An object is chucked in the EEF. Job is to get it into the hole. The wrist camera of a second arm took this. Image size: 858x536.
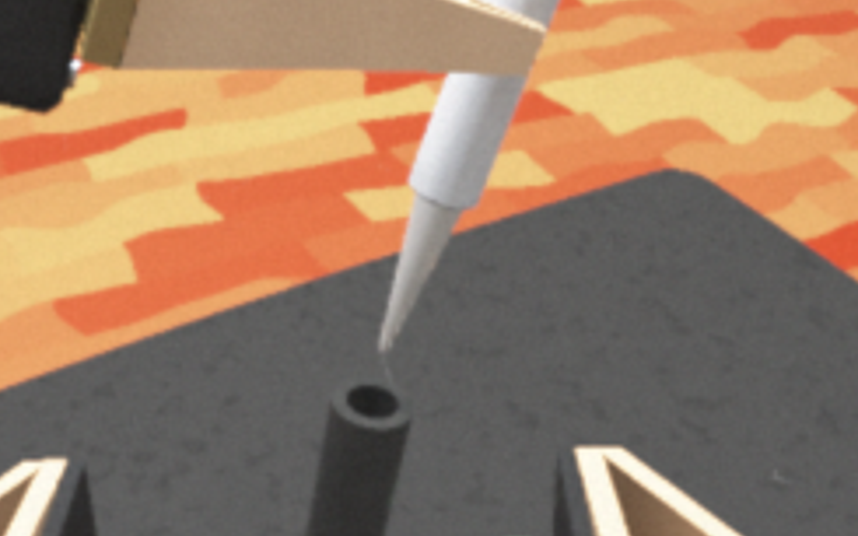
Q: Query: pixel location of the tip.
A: (383, 349)

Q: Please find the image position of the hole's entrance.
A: (372, 401)

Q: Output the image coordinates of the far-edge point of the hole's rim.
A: (376, 386)

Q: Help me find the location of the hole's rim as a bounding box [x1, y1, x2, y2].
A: [346, 385, 399, 418]

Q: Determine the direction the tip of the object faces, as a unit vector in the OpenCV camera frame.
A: [-0.33, 0.79, 0.51]

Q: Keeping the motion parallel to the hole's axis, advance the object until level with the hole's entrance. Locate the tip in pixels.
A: (375, 389)

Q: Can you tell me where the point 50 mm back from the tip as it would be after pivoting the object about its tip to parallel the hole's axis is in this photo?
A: (431, 124)

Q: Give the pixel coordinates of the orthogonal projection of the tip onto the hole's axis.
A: (381, 361)

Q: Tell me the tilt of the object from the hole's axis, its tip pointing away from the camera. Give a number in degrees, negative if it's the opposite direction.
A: -9

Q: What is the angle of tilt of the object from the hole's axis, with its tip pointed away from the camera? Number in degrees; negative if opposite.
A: -9

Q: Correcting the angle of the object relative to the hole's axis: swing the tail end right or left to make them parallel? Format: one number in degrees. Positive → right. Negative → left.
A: -8

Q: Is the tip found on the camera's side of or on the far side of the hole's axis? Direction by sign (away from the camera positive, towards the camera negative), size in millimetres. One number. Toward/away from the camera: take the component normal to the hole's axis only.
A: 4.2
